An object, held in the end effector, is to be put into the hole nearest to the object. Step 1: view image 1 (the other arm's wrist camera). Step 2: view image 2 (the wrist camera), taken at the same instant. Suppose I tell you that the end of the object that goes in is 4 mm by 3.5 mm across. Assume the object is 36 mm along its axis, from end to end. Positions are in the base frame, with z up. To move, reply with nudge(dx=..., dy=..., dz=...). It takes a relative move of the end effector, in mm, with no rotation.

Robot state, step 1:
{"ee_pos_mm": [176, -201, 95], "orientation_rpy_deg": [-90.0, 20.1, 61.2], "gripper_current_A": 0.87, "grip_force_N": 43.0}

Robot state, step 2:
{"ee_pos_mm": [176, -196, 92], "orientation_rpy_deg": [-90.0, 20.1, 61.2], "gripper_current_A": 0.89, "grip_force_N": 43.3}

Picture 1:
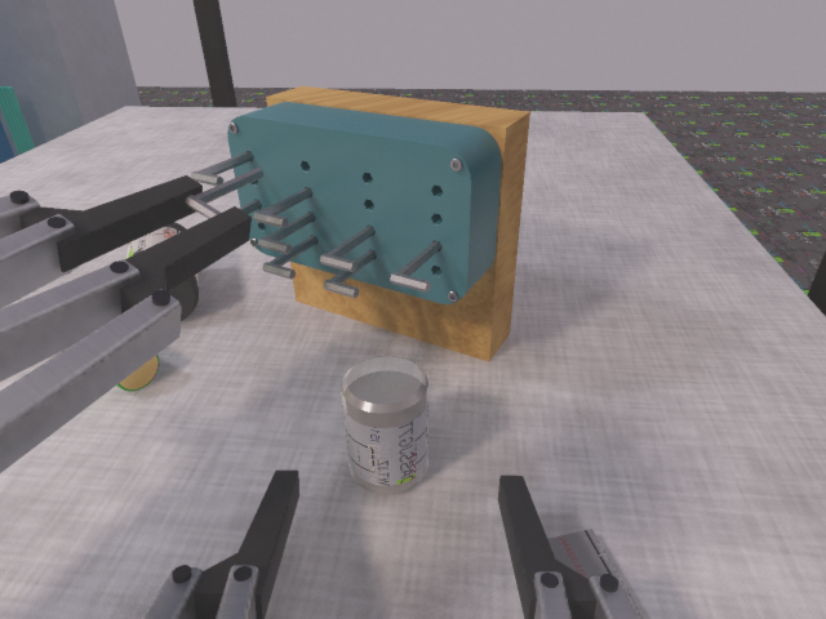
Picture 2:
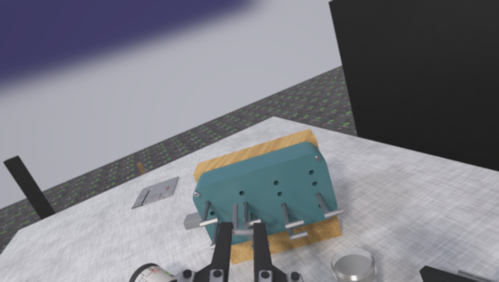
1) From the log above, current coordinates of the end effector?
[176, -196, 92]
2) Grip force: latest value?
43.3 N
